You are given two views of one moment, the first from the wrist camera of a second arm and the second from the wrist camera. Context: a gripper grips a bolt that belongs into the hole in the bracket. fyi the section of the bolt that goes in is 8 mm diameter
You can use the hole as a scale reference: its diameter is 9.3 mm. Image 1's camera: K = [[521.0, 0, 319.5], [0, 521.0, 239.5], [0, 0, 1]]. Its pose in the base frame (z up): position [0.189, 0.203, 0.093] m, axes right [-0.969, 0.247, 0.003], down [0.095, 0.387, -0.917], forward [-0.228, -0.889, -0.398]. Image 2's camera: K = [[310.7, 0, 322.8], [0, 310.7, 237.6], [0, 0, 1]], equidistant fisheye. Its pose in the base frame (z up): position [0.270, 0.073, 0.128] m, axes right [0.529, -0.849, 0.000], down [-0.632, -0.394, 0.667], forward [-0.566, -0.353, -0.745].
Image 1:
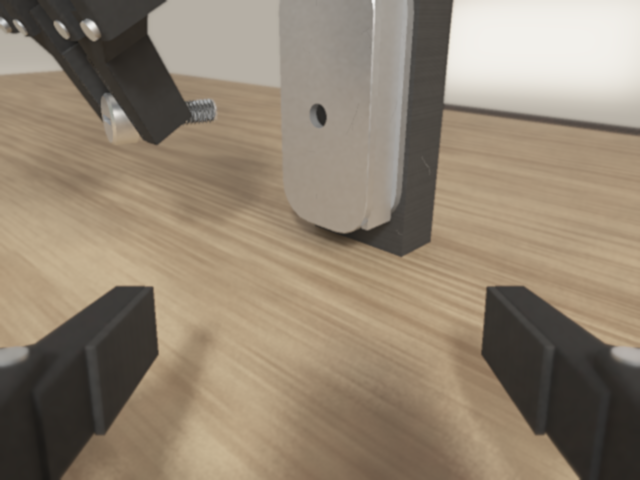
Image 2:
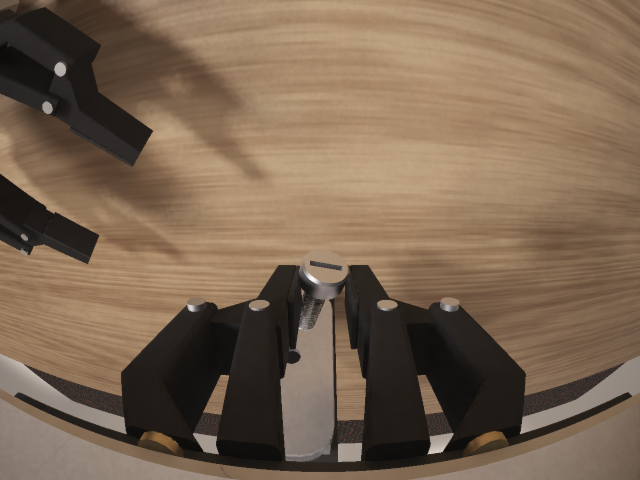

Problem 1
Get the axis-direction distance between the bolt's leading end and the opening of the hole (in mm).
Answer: 41 mm

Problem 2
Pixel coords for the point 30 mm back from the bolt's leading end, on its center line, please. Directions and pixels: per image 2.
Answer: x=323, y=272

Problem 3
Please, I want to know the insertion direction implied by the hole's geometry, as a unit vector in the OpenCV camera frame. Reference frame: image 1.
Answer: [0.69, -0.29, 0.66]

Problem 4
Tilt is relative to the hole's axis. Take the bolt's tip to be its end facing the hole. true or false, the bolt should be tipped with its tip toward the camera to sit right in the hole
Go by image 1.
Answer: false

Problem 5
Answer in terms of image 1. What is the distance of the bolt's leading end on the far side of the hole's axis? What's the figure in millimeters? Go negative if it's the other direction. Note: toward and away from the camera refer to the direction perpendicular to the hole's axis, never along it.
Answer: 7

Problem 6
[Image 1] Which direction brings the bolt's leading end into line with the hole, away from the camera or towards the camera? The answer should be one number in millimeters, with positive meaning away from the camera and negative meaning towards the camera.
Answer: -7

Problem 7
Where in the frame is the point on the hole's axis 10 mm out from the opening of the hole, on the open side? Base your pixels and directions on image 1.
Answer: x=298, y=119

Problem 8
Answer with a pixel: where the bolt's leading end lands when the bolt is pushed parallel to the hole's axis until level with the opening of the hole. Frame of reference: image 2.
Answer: x=308, y=366

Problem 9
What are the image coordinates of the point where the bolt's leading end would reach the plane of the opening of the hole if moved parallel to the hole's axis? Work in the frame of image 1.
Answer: x=301, y=97

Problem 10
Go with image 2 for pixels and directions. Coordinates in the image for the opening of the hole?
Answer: x=291, y=355

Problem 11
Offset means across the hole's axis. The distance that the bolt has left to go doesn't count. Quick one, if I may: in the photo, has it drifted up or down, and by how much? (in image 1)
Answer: Up, 8 mm

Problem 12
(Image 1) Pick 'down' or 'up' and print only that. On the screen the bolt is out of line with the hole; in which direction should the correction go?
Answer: down

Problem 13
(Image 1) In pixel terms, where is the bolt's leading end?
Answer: x=212, y=110

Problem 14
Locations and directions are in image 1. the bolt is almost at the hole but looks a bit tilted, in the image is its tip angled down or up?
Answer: its tip is angled down.

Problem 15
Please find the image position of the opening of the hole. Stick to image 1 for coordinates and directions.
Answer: x=318, y=115

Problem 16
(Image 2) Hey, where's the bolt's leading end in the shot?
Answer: x=304, y=322

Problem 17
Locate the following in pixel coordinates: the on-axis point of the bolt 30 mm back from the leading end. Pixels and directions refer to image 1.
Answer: x=118, y=118
